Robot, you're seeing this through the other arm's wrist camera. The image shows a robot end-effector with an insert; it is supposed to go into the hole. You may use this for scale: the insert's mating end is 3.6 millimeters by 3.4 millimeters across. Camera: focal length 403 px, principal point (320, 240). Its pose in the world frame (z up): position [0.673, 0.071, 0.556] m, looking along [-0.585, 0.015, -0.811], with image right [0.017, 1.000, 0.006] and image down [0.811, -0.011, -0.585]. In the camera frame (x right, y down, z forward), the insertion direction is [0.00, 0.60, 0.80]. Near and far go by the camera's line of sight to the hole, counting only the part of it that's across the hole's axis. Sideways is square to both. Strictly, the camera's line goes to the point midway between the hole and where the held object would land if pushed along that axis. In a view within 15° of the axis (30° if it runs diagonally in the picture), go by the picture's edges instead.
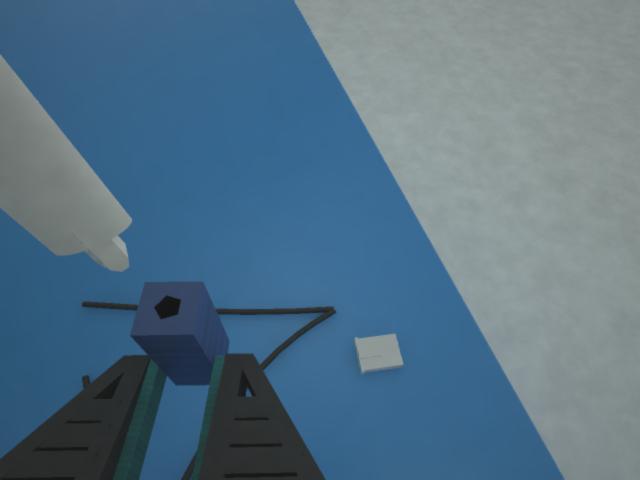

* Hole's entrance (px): (168, 307)
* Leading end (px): (123, 265)
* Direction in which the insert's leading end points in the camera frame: [0.12, 0.58, 0.81]
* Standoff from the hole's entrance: 0.0160 m
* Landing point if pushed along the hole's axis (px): (165, 324)
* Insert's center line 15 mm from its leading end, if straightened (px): (56, 171)
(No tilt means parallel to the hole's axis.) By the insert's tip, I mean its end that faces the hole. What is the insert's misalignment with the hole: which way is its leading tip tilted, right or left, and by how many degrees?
Right, 6 degrees
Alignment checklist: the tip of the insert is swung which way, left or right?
right
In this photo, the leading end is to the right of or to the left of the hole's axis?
Left
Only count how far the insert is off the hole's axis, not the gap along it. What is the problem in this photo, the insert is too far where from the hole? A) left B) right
A
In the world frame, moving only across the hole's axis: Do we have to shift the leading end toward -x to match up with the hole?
Yes
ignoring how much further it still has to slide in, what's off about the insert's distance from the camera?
it's too close
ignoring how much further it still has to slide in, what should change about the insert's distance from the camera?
make it farther
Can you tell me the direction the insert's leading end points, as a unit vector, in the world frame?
[0.00, 0.12, -0.99]
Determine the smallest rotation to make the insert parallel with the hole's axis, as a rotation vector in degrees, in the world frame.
[-7, -1, 0]
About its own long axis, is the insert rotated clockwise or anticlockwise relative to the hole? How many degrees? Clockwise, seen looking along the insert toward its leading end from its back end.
Anticlockwise, 24°
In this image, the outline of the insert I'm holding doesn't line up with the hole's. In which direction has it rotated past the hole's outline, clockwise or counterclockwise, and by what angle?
Counterclockwise, 24°.
